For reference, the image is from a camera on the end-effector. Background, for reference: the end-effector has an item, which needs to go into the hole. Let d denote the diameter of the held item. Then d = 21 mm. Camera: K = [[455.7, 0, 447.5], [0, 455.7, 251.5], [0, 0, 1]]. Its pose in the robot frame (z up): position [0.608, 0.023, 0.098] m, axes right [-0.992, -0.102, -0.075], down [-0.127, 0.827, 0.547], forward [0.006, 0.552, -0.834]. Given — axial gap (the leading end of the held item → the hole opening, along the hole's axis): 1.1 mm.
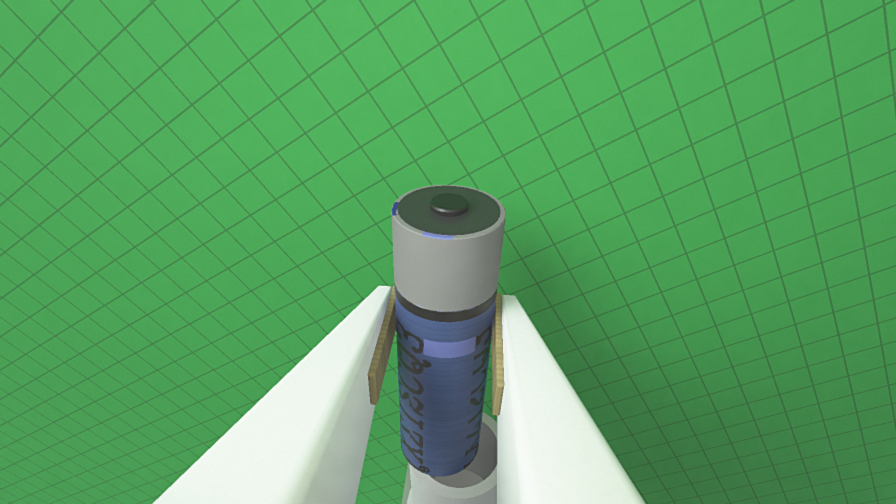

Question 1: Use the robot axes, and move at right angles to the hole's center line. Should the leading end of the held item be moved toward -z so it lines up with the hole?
No
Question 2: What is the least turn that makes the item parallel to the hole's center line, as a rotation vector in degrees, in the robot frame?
[0, 0, 2]
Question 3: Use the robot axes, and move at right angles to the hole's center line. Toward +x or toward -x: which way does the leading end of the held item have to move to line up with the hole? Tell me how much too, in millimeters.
-x, 5 mm
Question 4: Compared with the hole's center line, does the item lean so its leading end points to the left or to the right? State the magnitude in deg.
Left, 2.3 degrees
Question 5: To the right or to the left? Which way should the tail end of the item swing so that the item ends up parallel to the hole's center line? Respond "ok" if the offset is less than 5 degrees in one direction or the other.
ok
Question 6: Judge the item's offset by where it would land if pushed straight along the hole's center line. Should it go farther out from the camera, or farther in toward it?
Farther in toward the camera, 2 mm.
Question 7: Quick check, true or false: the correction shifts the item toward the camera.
True
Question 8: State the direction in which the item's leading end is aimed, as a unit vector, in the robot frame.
[-0.07, 1.00, 0.00]
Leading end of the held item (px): (439, 439)
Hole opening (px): (458, 448)
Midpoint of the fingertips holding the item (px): (446, 302)
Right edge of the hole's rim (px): (499, 448)
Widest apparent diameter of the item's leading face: 78 px
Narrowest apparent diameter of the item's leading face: 70 px
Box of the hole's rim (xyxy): [418, 414, 499, 487]
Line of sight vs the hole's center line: 33.4 degrees
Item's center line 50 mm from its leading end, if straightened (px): (436, 292)
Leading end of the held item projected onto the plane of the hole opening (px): (439, 442)
